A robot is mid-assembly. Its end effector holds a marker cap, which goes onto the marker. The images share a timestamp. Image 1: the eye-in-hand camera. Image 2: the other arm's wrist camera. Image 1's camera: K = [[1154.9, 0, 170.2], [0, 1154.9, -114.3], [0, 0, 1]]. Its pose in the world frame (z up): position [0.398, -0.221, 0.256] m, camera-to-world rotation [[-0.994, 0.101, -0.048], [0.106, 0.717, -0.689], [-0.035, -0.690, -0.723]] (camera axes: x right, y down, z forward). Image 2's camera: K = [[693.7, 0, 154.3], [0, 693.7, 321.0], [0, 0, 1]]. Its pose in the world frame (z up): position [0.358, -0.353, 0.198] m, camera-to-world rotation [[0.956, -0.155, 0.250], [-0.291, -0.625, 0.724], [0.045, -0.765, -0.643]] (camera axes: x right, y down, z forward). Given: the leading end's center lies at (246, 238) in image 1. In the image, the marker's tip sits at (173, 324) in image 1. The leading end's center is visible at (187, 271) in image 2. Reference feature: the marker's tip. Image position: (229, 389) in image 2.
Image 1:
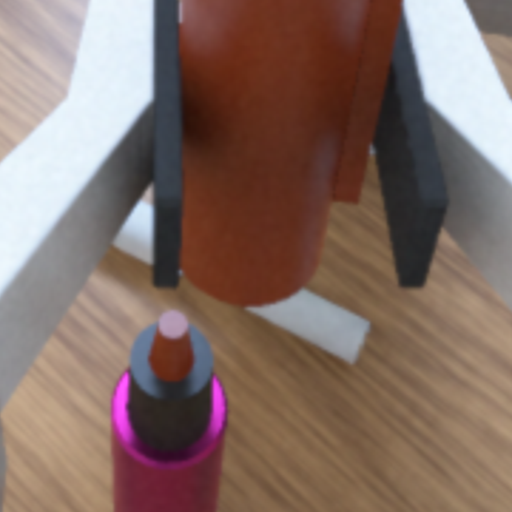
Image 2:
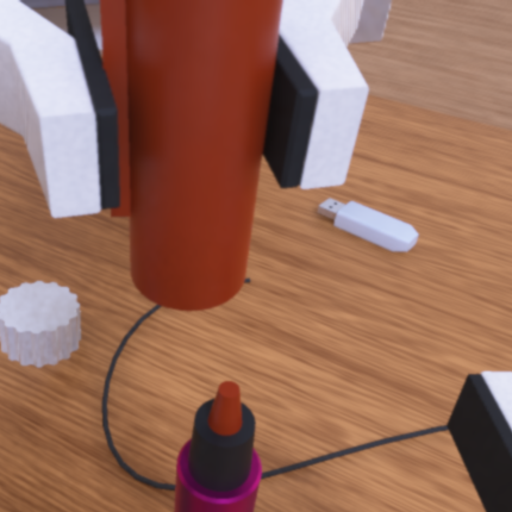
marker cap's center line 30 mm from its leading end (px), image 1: (269, 49)
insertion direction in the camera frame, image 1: [-0.02, 0.75, 0.66]
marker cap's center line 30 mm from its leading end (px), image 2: (198, 69)
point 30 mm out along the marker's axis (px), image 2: (247, 247)
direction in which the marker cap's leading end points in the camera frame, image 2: [0.00, 0.68, 0.73]
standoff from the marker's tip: 24.3 mm
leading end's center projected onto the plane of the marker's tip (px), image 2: (181, 381)
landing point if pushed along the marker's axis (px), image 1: (233, 348)

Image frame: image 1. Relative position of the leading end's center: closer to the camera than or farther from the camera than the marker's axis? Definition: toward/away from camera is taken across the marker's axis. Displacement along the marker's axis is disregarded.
closer

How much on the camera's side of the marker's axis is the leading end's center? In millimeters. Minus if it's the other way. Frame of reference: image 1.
+2.4

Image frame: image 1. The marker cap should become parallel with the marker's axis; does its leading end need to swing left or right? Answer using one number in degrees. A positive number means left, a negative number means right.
0

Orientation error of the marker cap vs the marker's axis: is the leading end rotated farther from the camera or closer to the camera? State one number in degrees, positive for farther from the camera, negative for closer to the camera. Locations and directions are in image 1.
-1
